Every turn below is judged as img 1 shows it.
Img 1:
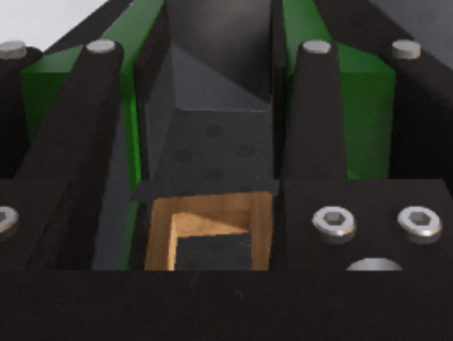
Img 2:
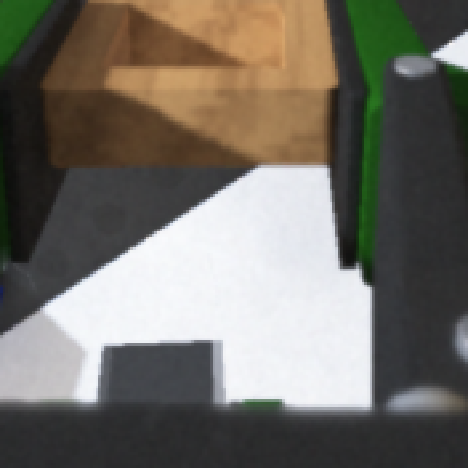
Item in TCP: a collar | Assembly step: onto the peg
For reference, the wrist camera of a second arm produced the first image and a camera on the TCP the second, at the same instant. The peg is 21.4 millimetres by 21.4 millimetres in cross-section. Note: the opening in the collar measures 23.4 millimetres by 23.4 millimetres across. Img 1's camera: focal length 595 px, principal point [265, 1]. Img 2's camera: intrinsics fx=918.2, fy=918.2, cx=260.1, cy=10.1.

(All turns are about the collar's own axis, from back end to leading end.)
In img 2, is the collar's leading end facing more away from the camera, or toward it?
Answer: away

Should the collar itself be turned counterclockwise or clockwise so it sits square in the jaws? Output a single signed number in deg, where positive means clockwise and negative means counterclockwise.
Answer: 0.0
